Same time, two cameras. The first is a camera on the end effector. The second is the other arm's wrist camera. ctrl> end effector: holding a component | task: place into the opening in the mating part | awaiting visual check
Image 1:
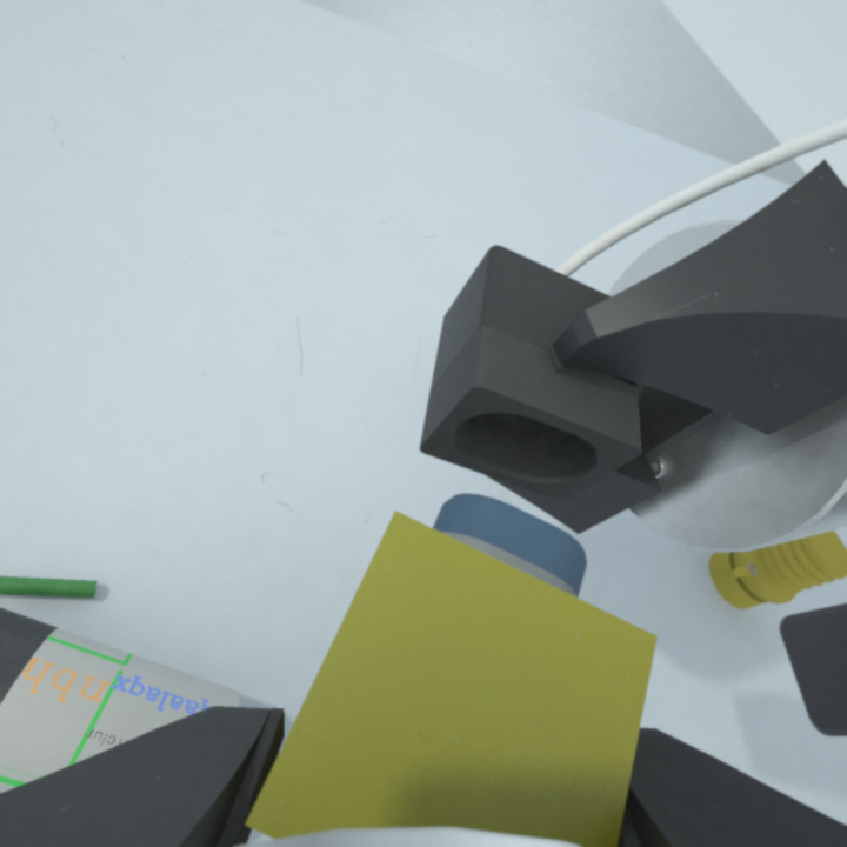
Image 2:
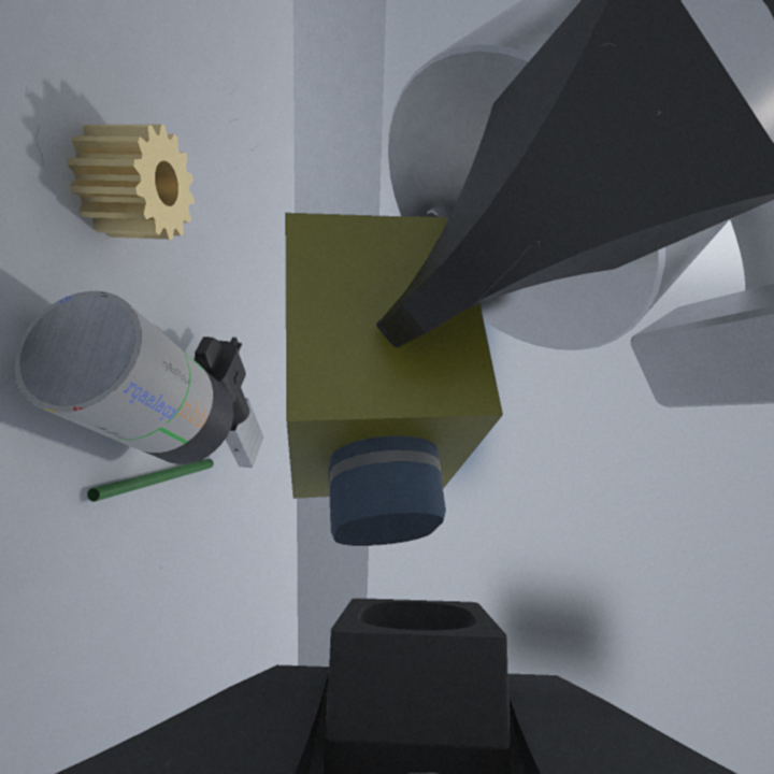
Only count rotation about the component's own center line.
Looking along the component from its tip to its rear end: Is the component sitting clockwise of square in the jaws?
no
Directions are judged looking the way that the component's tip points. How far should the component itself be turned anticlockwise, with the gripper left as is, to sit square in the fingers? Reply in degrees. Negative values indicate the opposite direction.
12
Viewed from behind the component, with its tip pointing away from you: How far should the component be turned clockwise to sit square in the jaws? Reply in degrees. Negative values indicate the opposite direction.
-12
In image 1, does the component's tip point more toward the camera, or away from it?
away
